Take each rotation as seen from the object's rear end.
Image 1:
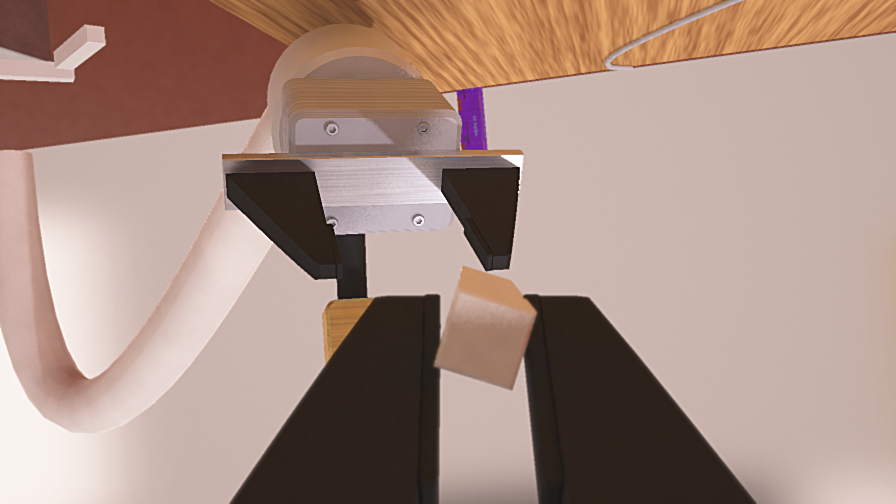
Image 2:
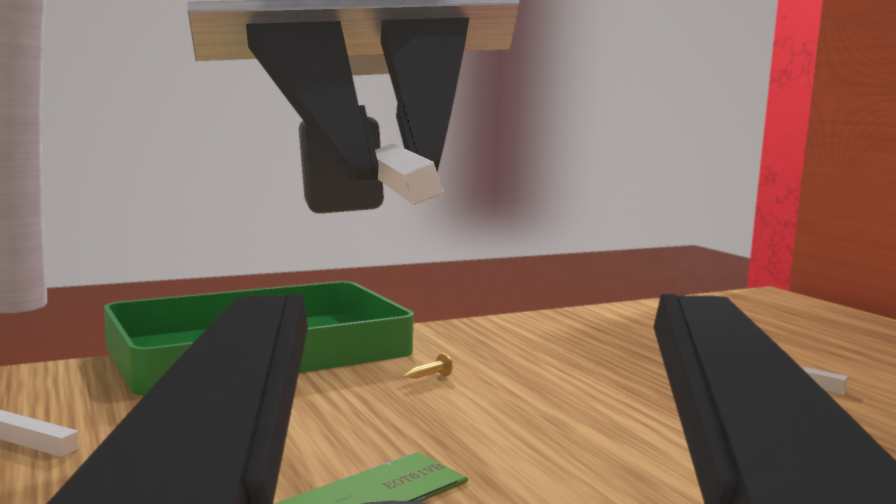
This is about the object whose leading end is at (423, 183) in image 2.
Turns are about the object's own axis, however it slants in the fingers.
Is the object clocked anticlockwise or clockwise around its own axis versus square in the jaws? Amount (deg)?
Clockwise, 17.0°

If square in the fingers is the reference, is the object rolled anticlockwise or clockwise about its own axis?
Clockwise
